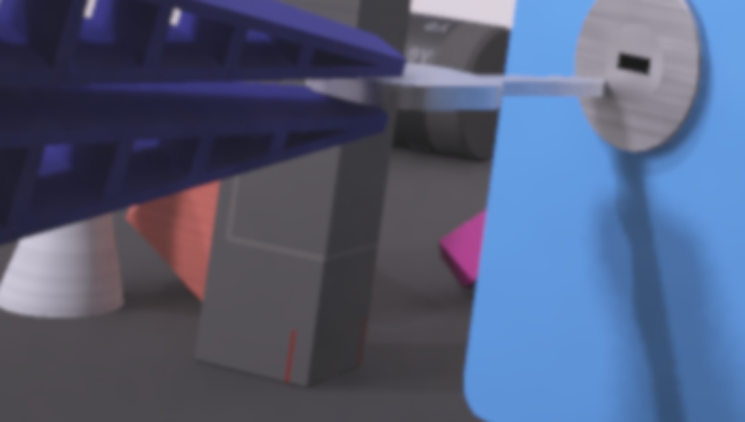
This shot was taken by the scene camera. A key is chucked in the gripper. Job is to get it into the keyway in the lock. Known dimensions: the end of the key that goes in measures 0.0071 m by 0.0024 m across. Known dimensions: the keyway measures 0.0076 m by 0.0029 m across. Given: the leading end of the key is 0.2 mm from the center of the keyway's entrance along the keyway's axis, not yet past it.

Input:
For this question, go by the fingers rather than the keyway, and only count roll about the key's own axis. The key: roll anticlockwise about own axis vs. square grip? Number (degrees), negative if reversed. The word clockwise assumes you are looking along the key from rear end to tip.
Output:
+16

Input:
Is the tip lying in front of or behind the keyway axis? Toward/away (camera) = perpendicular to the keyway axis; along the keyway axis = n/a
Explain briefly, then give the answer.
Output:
Tip at (600, 86), keyway at (634, 63)
Gap along the axis ≈ 0.2 mm
Pushed straight in, it lands at (601, 86)
Its miss has a component of 31.7 px away from the viewer
Scale that way ≈ 4.31 px/mm
Offset = 31.7 / 4.31 = 7.4 mm
Answer: behind

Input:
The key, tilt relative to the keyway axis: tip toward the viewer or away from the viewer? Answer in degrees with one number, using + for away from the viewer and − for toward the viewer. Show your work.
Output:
Tip at (600, 86)
50 mm back along its center line: (346, 84)
If it were straight, that would be at (343, 81)
The difference has a component of 2.7 px toward the viewer
At about 4.26 px/mm, that's 2.7 / 4.26 = 0.6 mm
Its rear end leans asin(0.6 / 50) = 1° that way, so its tip points away from the viewer
Answer: +1

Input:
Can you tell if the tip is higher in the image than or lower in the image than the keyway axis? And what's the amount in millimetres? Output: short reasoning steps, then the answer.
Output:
Tip at (600, 86), keyway at (634, 63)
Gap along the axis ≈ 0.2 mm
Pushed straight in, it lands at (601, 86)
Its miss has a component of 23.5 px toward the bottom of the picture
Scale that way ≈ 6.11 px/mm
Offset = 23.5 / 6.11 = 3.8 mm
Answer: lower, 3.8 mm

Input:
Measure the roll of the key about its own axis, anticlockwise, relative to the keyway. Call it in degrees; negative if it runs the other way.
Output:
0
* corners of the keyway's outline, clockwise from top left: (619, 51), (651, 58), (649, 75), (616, 68)
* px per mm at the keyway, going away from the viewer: 4.4
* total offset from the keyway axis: 8.3 mm
